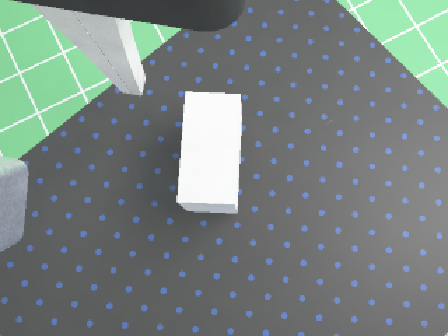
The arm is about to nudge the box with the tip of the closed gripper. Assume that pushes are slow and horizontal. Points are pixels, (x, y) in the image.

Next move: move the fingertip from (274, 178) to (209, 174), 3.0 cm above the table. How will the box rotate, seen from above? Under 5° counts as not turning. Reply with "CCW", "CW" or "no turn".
CW
